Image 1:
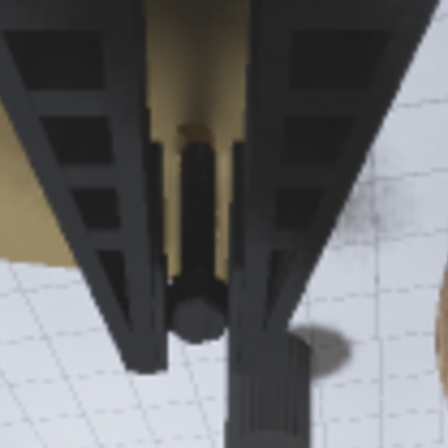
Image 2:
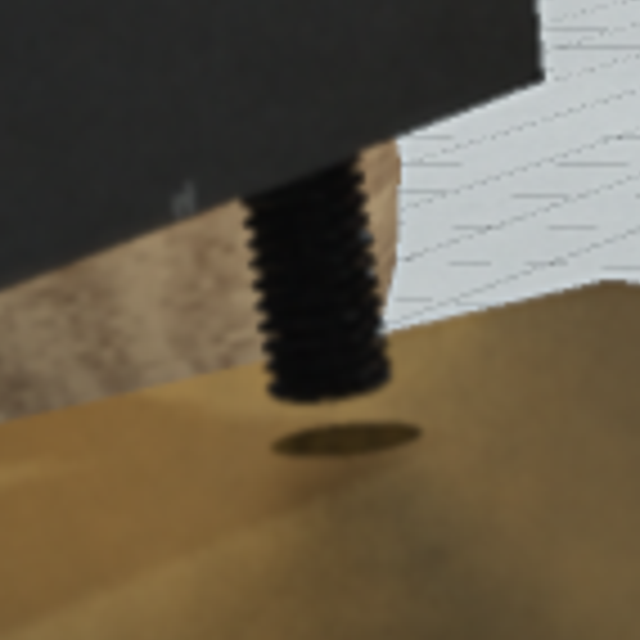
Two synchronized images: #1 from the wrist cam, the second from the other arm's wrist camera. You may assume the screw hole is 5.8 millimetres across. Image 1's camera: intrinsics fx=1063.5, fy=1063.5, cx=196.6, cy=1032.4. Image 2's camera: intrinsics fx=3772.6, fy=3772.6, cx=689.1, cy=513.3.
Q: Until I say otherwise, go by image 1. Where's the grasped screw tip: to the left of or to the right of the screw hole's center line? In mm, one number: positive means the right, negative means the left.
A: 0.7
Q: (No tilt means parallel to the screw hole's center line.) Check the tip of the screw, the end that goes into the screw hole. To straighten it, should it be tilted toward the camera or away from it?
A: Toward the camera
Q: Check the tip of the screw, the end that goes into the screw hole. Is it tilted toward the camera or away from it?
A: Away from it
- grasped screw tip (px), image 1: (198, 156)
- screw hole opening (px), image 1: (193, 141)
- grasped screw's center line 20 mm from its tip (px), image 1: (197, 300)
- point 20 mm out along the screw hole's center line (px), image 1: (192, 291)
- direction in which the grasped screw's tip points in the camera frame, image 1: [0.01, -1.00, 0.07]
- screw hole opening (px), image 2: (346, 439)
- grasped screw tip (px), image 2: (330, 388)
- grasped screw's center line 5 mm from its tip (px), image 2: (312, 260)
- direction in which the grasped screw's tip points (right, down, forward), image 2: [0.11, 0.95, 0.29]
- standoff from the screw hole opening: 1.9 mm
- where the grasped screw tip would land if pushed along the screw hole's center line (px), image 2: (336, 437)
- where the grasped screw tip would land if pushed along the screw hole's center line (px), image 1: (198, 142)
